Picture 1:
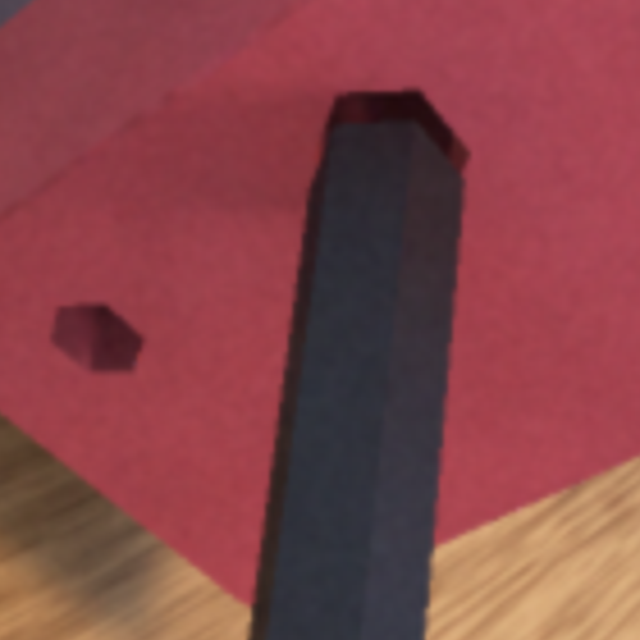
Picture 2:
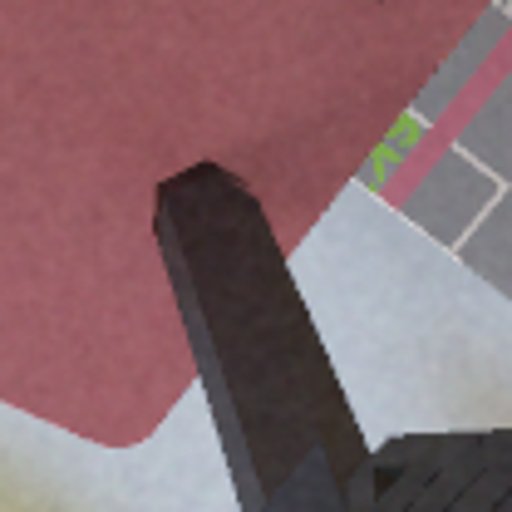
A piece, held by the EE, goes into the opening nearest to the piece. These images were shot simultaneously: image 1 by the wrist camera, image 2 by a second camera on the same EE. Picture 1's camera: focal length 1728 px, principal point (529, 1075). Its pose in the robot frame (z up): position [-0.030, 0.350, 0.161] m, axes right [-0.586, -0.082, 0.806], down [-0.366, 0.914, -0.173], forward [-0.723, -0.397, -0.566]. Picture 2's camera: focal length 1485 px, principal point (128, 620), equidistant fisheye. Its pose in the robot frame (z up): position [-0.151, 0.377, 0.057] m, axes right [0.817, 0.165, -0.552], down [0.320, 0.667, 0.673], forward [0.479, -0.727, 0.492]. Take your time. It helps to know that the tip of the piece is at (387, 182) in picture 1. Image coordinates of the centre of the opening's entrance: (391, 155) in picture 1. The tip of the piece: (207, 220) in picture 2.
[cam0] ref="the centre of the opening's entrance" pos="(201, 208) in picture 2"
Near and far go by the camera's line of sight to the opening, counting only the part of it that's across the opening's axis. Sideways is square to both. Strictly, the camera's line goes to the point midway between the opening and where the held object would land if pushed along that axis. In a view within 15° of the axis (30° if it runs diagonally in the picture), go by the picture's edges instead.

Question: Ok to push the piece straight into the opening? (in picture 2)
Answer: Yes. It's lined up and straight, so guide it straight in.
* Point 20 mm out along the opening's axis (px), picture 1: (356, 372)
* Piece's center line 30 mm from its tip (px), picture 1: (348, 527)
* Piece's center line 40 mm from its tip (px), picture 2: (296, 455)
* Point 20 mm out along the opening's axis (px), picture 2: (247, 307)
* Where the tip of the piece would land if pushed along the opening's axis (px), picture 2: (201, 208)
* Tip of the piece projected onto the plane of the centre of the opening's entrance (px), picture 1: (391, 155)
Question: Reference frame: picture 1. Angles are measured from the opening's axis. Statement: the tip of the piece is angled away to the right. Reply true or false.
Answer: false
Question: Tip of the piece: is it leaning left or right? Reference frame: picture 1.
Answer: Left.
